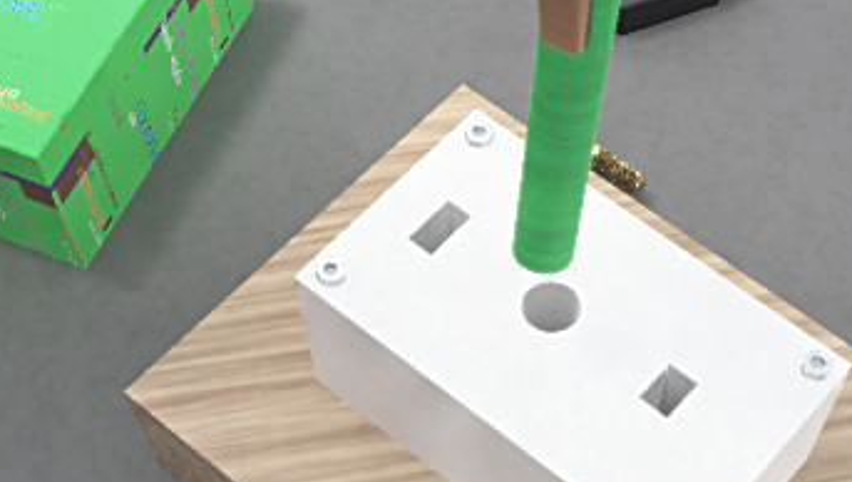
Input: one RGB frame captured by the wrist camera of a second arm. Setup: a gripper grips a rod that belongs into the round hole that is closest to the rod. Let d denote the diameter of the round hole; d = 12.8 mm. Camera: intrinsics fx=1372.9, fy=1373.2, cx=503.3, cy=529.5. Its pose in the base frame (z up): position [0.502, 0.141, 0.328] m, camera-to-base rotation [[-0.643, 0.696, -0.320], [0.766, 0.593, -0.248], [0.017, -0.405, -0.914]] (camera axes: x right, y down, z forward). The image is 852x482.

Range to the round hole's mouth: 29.2 cm

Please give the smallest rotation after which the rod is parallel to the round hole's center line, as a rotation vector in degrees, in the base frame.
[-3, 9, 0]

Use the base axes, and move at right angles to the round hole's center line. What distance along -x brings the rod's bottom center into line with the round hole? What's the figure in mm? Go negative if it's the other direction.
5.9

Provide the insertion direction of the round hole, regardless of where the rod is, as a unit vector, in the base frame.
[0.00, 0.00, -1.00]
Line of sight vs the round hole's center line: 33.2°
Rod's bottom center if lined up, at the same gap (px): (557, 234)
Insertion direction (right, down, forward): [-0.02, 0.40, 0.91]
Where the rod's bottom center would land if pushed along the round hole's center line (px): (537, 327)
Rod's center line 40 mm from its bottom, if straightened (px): (552, 114)

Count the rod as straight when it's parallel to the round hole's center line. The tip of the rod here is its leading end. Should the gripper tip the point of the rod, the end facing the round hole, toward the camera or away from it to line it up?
Away from it

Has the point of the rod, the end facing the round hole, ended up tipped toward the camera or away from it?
Toward the camera
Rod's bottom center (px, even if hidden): (542, 256)
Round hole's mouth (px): (551, 306)

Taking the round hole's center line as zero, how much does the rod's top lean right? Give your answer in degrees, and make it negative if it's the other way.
3.1

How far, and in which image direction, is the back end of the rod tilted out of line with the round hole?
3.1° to the right
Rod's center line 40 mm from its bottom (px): (567, 87)

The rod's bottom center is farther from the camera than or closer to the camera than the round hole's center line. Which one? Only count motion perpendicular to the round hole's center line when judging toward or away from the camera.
Closer

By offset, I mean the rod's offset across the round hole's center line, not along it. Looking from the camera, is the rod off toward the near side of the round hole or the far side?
Near side

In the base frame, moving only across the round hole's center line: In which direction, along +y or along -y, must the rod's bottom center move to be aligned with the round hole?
-y
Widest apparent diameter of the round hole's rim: 61 px
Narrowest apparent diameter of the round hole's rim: 51 px
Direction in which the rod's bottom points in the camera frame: [-0.08, 0.54, 0.84]
